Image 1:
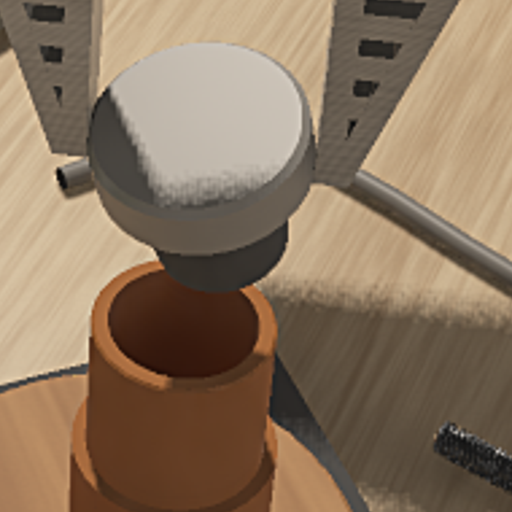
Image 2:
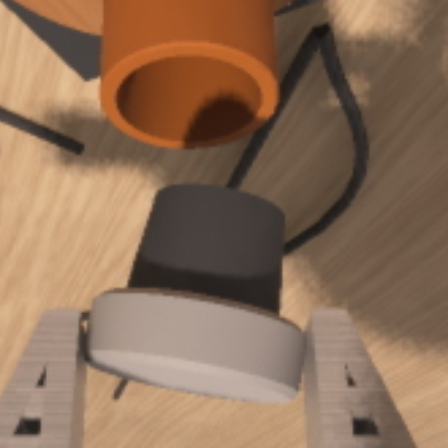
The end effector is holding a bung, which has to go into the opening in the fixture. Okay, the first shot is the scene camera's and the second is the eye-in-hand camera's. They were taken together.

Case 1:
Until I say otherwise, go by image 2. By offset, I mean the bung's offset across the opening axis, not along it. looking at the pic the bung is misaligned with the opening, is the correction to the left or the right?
to the left
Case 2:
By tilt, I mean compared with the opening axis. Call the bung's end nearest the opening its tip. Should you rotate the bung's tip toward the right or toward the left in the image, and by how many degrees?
Toward the left, 11°
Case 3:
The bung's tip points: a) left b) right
b
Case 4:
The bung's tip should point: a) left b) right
a
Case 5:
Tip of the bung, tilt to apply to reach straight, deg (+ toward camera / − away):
-11°
